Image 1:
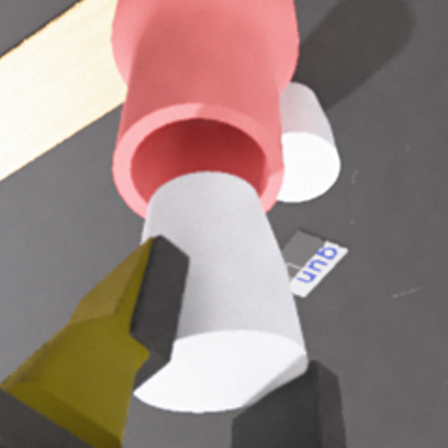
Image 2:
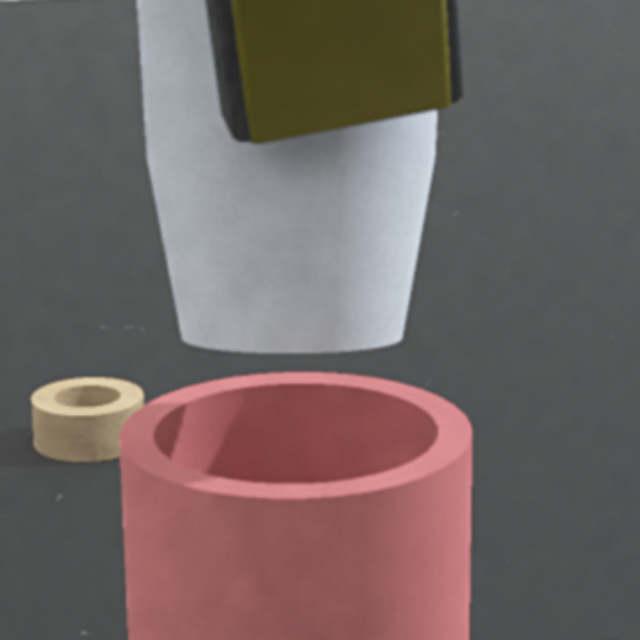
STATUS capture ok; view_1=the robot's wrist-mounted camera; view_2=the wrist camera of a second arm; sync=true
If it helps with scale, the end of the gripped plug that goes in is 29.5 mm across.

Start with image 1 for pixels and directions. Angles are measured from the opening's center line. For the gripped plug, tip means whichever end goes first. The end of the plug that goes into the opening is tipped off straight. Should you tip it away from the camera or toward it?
away
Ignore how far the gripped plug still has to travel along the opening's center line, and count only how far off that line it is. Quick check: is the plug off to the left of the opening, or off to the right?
It's off to the right.
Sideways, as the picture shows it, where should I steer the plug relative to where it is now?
Further left
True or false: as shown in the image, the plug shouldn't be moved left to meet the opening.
False
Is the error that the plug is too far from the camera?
Yes
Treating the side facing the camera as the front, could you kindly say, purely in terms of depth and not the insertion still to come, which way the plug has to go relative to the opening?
Toward the front
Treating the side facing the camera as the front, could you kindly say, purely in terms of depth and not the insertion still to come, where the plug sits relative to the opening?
Behind it
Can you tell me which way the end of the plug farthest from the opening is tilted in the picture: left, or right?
Right
